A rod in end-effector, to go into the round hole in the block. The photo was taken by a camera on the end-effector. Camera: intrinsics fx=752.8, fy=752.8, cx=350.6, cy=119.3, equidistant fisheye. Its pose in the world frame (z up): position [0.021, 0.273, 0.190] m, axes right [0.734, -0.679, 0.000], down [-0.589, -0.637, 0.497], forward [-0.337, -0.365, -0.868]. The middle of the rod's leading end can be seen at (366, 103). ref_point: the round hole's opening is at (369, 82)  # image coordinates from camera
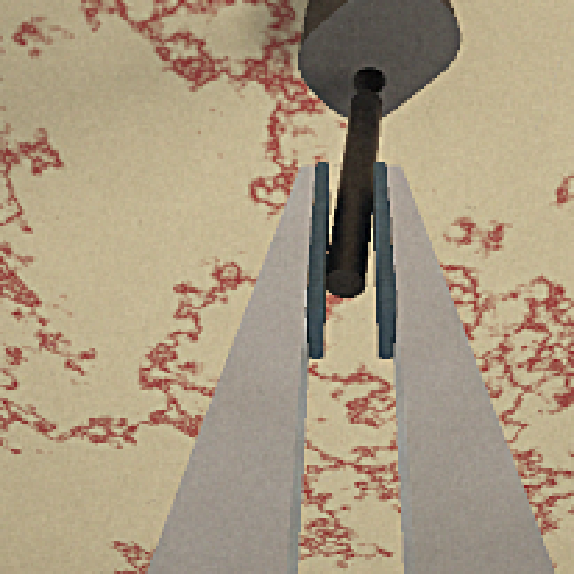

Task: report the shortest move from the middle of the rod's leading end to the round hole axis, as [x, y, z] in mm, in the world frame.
[1.0, 0.0, 0.0]
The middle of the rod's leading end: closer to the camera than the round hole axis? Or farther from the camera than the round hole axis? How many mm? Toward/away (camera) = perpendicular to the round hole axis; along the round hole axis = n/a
1 mm farther
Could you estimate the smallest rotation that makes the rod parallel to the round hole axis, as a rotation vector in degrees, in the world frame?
[0, 7, 0]
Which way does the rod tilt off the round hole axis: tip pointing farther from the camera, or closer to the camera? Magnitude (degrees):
4.4° closer
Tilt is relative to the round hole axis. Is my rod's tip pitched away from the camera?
No.
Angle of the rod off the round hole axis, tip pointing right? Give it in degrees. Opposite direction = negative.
+5.0
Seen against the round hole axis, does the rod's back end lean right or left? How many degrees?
5.0° left
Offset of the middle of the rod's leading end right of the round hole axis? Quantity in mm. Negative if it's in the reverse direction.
-1
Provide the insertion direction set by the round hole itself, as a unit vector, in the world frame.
[0.00, 0.00, -1.00]
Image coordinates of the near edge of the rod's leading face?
(366, 90)
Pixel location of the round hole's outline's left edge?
(353, 82)
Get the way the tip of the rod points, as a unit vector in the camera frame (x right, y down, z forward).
[0.08, -0.56, 0.82]
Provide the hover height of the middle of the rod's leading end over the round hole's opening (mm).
10
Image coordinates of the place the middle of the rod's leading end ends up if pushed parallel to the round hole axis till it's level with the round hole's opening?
(366, 84)
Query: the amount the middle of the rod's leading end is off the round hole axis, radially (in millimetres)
1
